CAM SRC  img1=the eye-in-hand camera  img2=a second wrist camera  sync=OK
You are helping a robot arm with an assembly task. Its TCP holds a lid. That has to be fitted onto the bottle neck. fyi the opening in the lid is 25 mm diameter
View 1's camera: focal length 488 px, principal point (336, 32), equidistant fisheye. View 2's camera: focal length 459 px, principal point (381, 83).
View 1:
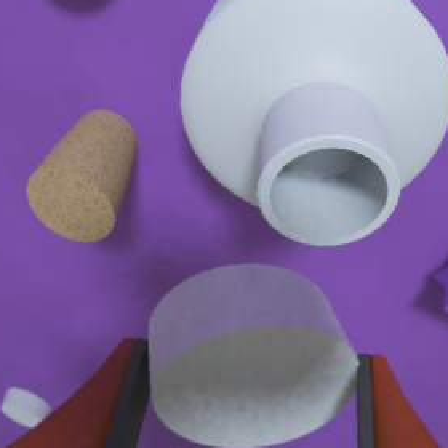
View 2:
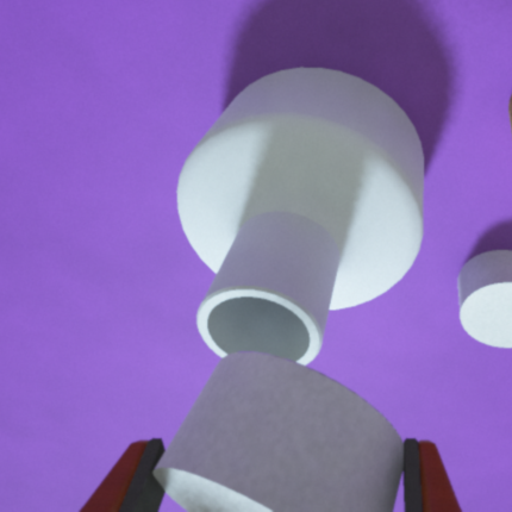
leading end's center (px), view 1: (242, 332)
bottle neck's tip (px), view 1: (329, 197)
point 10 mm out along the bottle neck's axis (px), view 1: (334, 238)
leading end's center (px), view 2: (308, 412)
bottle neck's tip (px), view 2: (258, 333)
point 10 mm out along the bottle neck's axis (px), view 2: (238, 388)
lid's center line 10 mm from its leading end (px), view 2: (270, 504)
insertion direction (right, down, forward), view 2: [0.09, -0.43, 0.90]
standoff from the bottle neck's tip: 18.8 mm
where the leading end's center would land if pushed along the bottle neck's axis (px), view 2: (333, 295)
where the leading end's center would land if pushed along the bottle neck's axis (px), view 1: (247, 248)

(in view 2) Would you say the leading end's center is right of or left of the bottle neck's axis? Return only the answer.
right

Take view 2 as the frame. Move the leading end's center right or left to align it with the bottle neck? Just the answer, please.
left

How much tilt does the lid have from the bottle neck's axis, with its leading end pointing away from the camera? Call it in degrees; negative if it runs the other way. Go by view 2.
-11.3

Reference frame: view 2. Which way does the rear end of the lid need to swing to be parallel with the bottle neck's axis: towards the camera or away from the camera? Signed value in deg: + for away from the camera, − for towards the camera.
-11.3

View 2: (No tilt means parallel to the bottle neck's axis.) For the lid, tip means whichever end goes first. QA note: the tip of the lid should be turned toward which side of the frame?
Left

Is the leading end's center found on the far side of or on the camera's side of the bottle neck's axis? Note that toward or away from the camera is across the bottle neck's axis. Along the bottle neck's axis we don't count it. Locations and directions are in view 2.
camera's side

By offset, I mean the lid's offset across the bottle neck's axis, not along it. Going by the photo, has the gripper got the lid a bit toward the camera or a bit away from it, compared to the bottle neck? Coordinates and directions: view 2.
A bit toward the camera, 15.1 mm.

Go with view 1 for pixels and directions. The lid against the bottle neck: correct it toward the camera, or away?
toward the camera
